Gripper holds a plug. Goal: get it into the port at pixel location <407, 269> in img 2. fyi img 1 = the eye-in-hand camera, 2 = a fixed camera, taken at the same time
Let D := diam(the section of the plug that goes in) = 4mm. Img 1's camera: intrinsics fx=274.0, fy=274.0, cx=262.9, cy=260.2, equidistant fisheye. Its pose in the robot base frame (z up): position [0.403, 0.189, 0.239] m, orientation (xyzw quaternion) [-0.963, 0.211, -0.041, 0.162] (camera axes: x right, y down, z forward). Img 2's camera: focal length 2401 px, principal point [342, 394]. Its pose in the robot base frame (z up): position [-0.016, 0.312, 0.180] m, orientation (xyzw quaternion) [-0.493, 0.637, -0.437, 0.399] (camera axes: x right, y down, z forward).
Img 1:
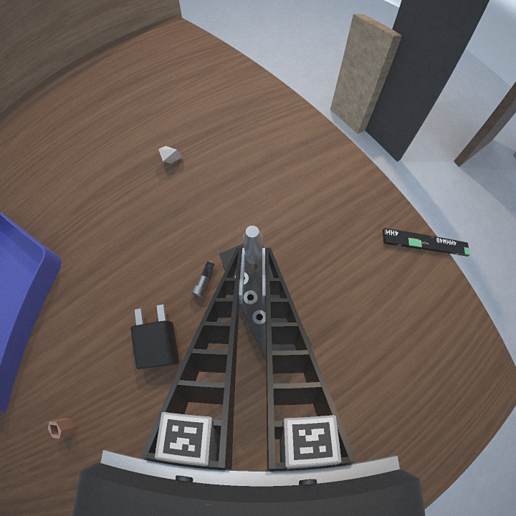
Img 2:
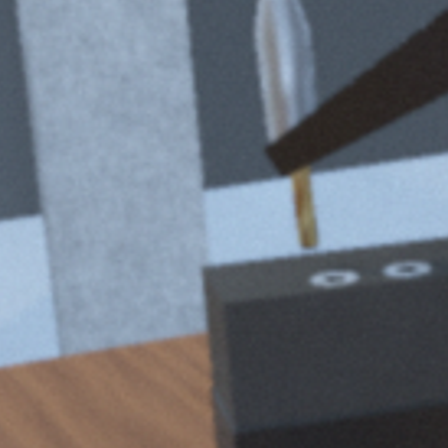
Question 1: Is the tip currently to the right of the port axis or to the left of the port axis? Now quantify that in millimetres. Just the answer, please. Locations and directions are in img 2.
18.0 mm left

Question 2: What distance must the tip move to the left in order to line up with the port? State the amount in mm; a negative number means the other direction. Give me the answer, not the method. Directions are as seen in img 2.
-18.0

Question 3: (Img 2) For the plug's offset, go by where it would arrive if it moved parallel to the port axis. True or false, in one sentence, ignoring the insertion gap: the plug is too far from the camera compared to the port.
True, it is too far from the camera.

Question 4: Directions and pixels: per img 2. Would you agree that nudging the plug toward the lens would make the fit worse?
No

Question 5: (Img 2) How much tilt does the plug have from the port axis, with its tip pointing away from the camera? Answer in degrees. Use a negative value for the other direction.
-1

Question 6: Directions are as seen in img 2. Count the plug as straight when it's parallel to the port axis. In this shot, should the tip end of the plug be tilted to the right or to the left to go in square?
It should be tilted to the left.

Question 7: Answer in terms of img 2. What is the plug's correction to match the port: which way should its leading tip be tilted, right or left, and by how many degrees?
Left, 2 degrees
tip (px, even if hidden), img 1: [254, 266]
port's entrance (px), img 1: [250, 297]
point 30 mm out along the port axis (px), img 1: [248, 286]
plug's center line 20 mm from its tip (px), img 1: [253, 254]
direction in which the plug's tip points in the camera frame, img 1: [-0.01, 0.37, 0.93]
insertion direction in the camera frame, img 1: [-0.01, 0.33, 0.94]
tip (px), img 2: [309, 248]
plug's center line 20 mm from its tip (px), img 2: [296, 145]
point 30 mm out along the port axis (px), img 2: [395, 113]
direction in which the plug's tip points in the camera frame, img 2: [0.12, 0.95, 0.29]
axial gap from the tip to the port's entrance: 3.9 mm
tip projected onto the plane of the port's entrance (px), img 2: [311, 267]
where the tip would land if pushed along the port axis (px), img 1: [254, 268]

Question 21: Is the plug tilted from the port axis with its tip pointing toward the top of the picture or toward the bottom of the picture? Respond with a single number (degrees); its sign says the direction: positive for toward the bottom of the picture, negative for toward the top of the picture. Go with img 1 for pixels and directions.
2

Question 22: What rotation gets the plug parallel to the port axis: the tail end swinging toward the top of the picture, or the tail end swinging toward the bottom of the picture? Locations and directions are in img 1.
down
